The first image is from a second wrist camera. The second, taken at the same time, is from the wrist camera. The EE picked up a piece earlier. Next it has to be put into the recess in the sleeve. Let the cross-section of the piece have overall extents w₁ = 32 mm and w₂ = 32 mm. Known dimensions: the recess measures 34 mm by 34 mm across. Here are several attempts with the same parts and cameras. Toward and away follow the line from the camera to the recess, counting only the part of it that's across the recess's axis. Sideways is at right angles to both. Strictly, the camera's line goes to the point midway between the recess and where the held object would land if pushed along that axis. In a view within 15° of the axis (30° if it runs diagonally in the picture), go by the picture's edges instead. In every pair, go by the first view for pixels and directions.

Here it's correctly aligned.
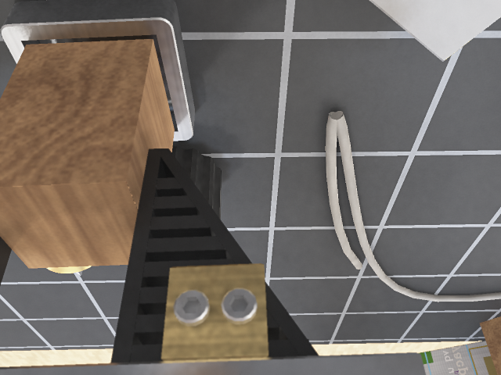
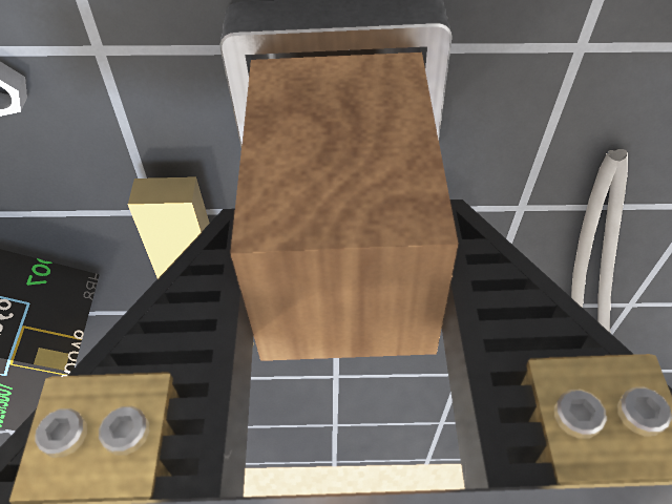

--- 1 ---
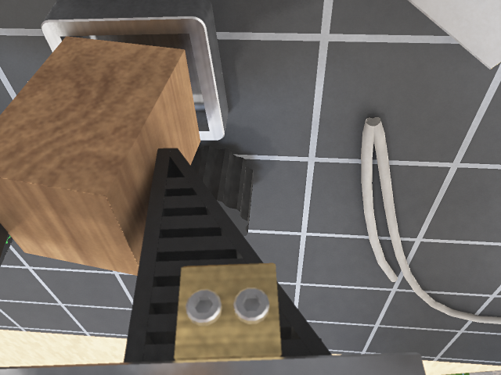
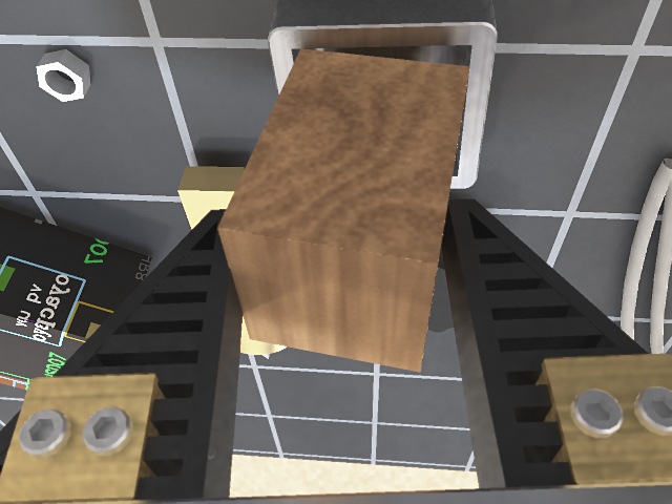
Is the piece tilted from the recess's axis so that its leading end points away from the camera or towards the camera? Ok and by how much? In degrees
Towards, 4°

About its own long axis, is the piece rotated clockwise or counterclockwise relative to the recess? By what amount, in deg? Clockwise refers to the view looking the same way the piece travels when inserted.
Clockwise, 3°
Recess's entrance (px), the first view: x=141, y=88
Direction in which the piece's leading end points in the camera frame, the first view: [0.23, -0.77, 0.60]

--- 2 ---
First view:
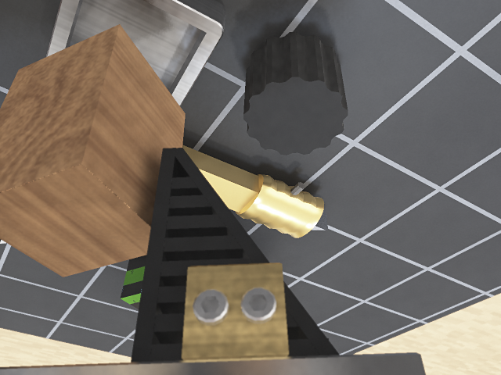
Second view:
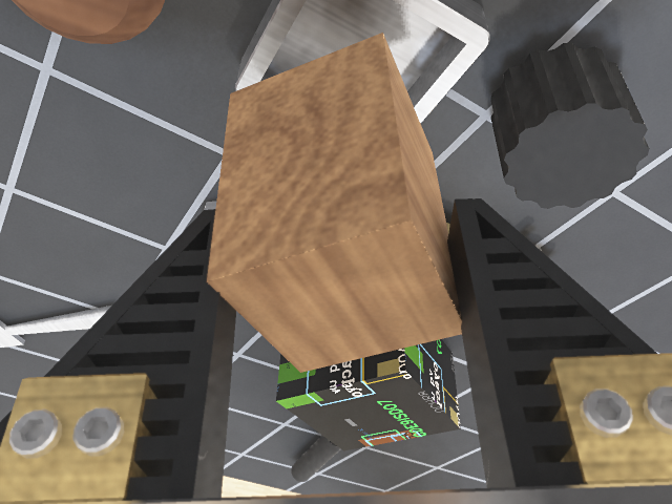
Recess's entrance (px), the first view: x=130, y=50
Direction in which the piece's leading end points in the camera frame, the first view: [-0.03, -0.78, 0.63]
